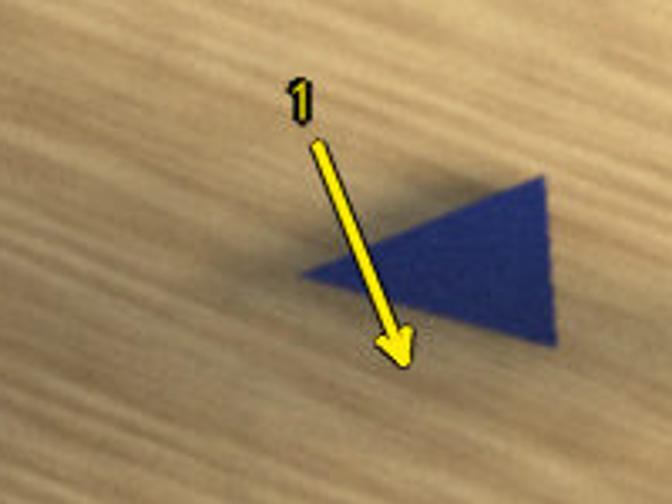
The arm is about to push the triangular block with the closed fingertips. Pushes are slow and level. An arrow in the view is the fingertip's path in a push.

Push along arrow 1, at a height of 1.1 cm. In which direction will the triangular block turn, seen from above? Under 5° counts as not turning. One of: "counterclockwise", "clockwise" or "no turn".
counterclockwise
